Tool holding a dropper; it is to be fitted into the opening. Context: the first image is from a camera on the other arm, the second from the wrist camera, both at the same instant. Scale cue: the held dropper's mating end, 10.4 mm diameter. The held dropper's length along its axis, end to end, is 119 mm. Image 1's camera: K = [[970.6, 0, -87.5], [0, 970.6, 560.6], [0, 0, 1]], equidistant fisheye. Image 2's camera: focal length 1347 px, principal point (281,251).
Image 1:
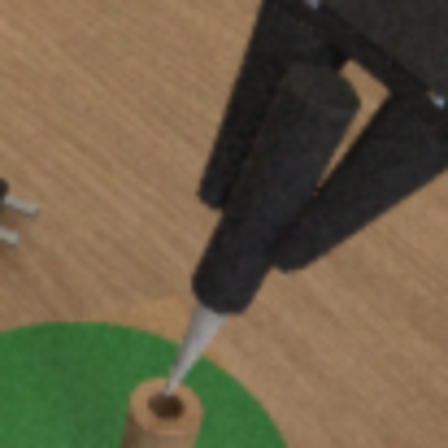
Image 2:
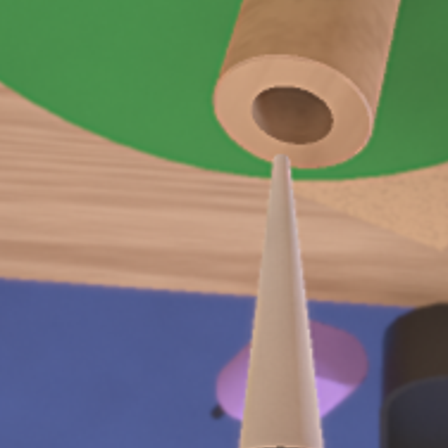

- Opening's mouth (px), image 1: (166,405)
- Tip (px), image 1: (166,392)
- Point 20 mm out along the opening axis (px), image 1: (177,360)
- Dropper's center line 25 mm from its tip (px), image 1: (192,344)
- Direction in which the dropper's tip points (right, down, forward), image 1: [-0.07, 0.38, 0.92]
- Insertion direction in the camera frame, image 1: [0.05, 0.52, 0.85]
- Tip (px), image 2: (281,159)
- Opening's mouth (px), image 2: (292,115)
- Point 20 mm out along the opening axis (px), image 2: (262,227)
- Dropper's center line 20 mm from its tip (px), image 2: (281,278)
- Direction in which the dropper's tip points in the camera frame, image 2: [0.00, -0.80, 0.60]
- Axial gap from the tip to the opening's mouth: 7 mm
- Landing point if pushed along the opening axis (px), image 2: (290,122)
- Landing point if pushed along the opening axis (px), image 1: (162,407)

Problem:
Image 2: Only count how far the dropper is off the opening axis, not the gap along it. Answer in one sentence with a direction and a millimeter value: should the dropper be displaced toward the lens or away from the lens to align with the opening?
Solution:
It should be displaced 1 mm toward the lens.

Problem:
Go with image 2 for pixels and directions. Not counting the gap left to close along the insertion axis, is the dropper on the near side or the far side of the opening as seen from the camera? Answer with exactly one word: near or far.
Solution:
far

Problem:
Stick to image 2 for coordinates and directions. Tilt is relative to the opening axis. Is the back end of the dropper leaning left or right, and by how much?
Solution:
Right, 11°

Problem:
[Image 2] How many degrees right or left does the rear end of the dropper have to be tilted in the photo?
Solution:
11° left.
